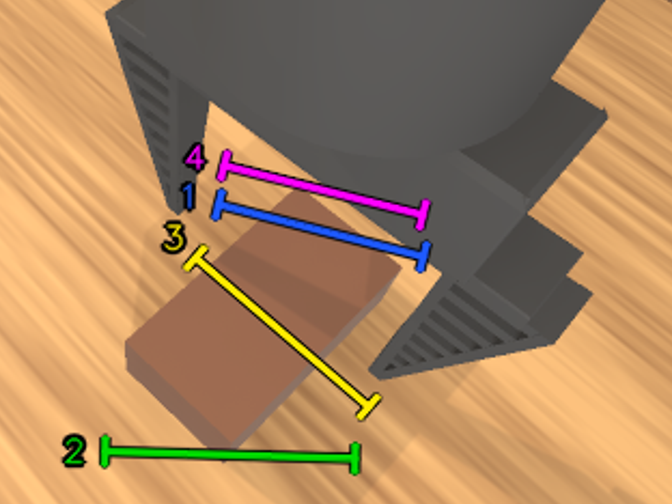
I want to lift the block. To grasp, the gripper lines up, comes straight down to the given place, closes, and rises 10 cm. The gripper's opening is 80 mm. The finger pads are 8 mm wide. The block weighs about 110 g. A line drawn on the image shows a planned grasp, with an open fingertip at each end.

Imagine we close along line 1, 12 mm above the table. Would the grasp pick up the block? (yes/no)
no
